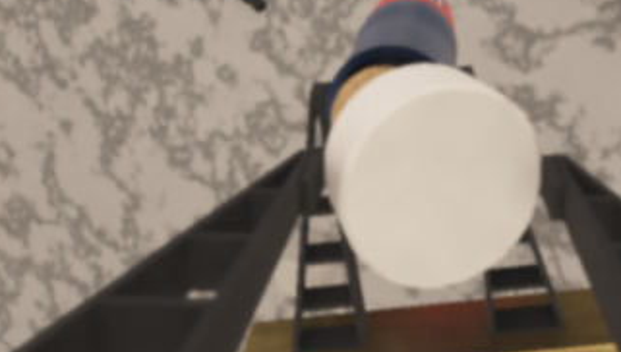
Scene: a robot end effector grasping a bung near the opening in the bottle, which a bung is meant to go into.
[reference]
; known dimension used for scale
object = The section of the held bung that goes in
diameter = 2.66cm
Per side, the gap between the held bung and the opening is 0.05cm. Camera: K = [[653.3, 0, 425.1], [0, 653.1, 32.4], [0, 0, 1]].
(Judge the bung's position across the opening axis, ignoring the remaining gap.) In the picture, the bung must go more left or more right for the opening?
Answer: More right
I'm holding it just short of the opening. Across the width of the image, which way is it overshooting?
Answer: To the left.
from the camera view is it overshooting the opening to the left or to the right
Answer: to the left
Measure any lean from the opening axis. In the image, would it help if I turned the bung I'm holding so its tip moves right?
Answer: Yes
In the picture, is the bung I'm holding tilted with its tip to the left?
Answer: Yes
